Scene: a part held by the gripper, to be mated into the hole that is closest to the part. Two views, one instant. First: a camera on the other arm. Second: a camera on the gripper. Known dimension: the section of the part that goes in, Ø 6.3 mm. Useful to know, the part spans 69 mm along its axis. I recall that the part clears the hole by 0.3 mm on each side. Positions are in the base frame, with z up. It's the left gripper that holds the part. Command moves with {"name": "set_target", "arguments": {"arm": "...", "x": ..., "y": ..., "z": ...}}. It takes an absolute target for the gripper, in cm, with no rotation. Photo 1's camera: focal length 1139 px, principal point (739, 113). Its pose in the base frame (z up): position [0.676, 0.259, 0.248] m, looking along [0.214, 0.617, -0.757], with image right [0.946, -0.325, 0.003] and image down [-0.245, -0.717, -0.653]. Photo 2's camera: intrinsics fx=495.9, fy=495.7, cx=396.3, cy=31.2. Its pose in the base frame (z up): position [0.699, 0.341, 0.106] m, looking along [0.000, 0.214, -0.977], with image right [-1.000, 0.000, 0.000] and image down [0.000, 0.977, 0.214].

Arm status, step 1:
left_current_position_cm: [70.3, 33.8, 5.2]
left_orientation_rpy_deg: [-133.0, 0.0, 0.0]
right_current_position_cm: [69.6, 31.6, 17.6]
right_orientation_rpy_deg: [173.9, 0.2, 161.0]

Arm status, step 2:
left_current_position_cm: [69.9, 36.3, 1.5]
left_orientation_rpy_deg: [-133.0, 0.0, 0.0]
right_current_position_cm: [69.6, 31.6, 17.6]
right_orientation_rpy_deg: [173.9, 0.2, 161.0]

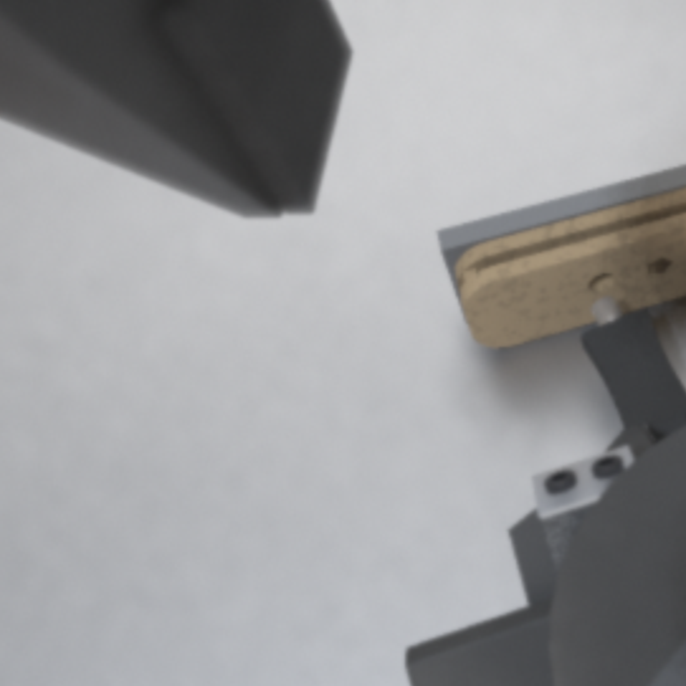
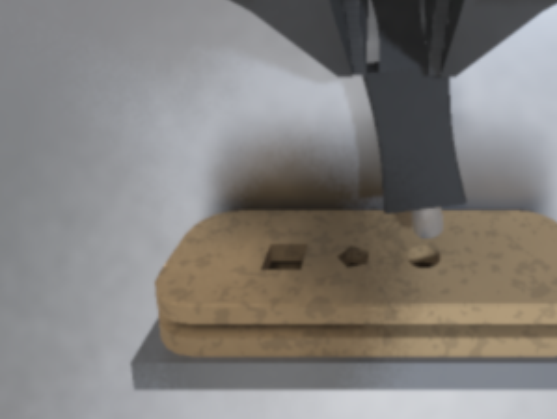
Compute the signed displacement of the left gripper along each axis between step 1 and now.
[-0.4, 2.5, -3.7]

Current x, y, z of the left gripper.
[69.9, 36.3, 1.5]

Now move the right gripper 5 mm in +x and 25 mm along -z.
{"name": "set_target", "arguments": {"arm": "right", "x": 70.1, "y": 31.6, "z": 15.1}}
